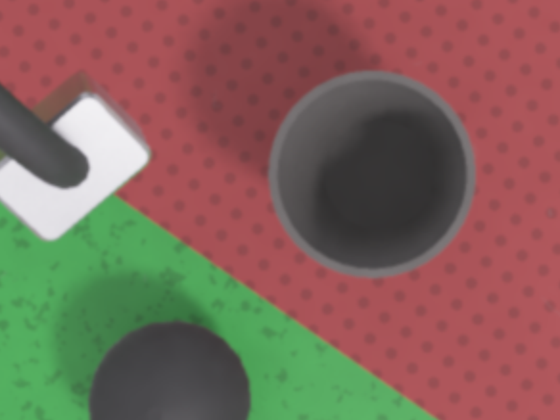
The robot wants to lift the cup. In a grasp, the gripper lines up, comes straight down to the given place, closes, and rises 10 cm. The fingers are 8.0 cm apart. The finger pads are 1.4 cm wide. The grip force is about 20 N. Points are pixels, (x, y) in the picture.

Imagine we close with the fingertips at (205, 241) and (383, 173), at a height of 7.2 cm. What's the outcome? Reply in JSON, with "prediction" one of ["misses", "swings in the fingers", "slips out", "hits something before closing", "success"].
{"prediction": "success"}
